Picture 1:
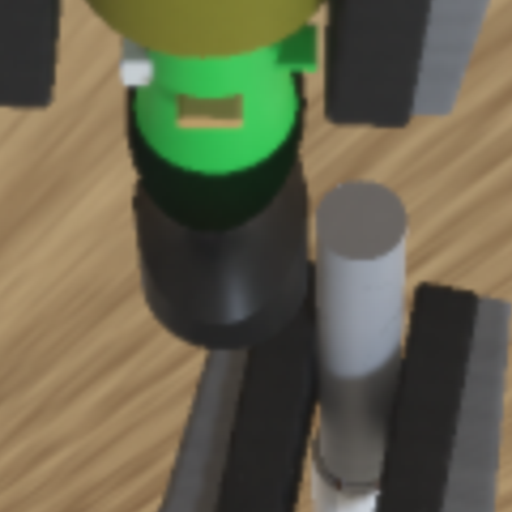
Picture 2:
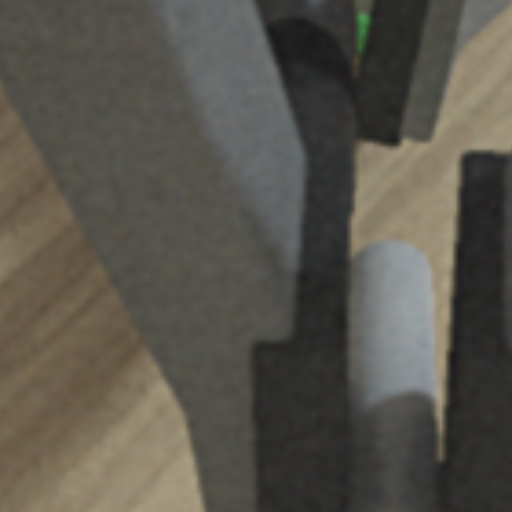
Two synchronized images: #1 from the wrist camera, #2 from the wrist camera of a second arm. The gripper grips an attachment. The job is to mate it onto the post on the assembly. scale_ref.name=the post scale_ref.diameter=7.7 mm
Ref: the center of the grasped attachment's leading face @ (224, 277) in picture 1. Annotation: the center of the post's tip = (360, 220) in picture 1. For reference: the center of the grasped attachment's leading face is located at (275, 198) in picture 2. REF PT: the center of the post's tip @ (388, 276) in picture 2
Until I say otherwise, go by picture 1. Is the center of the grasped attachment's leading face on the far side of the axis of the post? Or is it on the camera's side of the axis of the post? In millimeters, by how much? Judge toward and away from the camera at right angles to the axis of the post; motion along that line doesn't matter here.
5.0 mm to the camera's side
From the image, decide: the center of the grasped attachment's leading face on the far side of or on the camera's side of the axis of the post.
camera's side
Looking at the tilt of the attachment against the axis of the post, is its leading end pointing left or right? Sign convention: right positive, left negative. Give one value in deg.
-1
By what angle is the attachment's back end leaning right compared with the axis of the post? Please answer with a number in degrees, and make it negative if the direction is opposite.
1
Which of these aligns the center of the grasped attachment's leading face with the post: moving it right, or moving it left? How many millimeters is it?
11.4 mm right
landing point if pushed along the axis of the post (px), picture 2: (275, 200)
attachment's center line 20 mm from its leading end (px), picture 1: (218, 151)
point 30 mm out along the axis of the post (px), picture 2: (386, 107)
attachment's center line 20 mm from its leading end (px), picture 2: (284, 88)
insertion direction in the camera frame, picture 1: [0.03, 0.53, 0.85]
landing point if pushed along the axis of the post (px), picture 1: (225, 279)
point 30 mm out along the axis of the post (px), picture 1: (363, 23)
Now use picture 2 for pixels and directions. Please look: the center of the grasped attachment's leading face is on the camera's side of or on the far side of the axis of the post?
camera's side
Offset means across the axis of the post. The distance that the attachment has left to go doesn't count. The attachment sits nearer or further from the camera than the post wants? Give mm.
Nearer, 7.4 mm.
